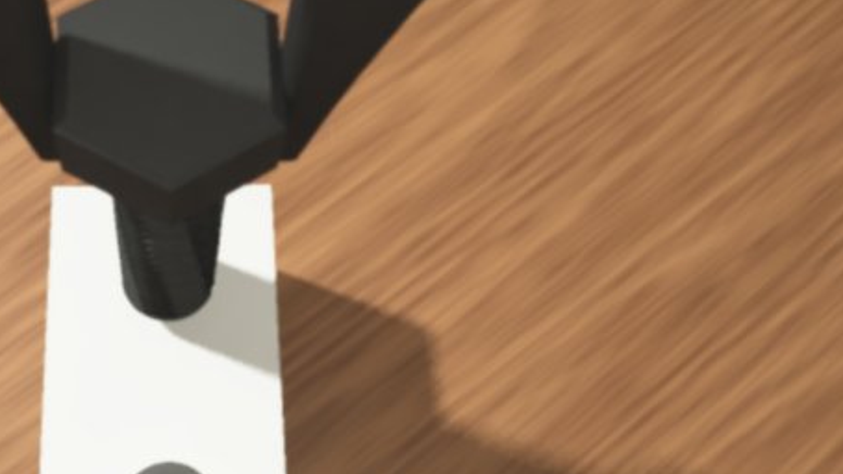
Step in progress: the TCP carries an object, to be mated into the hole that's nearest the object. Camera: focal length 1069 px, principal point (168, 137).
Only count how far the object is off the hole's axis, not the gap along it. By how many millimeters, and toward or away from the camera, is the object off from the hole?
2 mm toward the camera.
